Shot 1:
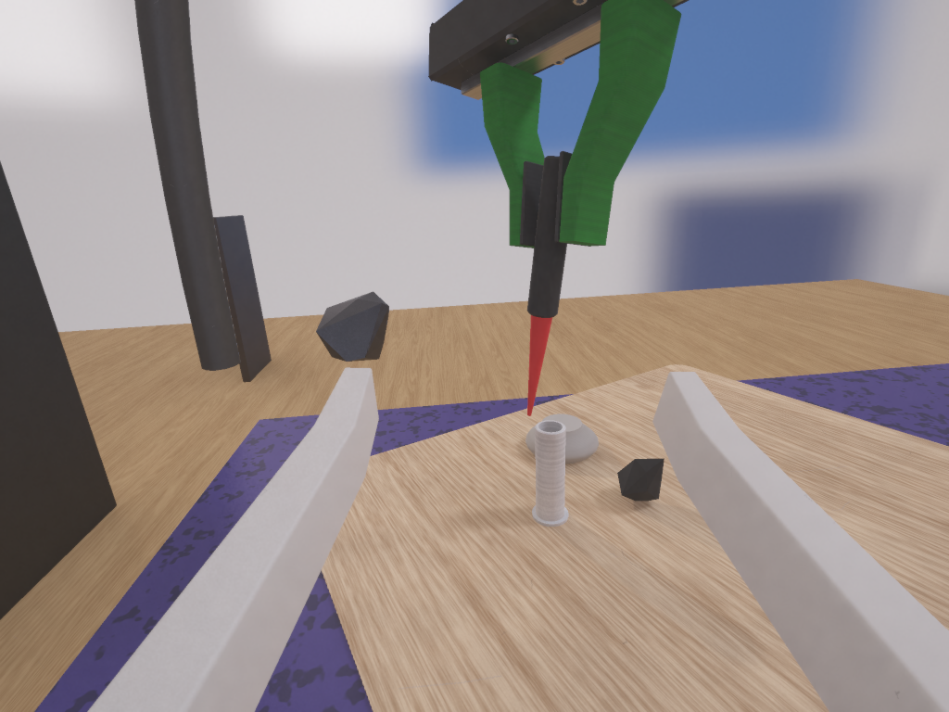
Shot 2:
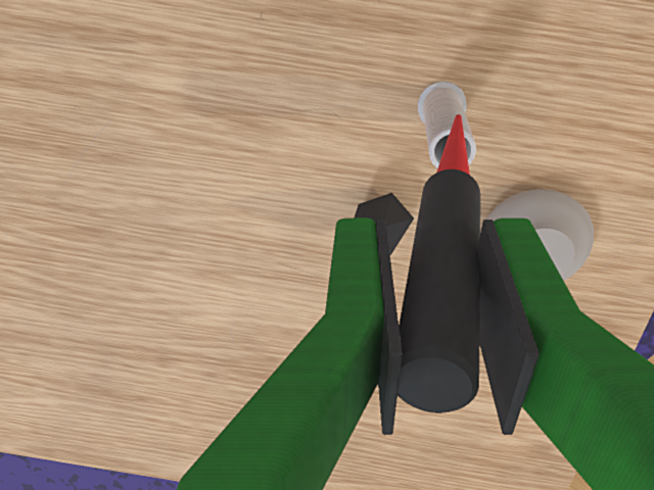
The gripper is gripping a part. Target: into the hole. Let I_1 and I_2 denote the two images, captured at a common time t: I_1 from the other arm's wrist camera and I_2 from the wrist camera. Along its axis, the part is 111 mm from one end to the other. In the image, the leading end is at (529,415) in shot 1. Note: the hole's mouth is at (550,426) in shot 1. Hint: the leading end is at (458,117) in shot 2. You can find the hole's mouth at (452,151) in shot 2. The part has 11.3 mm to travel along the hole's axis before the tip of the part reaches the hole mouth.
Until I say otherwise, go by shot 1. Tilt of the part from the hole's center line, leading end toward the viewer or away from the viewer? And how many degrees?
away, 3°

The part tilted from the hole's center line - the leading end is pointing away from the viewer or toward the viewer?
away

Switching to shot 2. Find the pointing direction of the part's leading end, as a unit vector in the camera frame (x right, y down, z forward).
[0.21, -0.52, 0.83]

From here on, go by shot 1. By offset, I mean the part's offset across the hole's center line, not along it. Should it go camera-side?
No.

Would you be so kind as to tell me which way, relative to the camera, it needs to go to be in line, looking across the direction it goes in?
Away from the camera

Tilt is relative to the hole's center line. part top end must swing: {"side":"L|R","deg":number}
{"side":"L","deg":7}

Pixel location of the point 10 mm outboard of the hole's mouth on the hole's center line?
(550,408)

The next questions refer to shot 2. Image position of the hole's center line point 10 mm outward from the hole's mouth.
(455,162)

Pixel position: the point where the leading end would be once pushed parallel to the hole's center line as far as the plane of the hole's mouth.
(455,106)

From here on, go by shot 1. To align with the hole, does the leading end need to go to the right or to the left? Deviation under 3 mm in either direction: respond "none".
right

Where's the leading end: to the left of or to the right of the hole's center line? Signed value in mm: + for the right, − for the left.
-10.0

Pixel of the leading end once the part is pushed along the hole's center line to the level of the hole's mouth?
(529,436)

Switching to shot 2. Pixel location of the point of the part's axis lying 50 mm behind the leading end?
(451,195)

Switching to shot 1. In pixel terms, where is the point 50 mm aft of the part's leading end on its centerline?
(542,311)
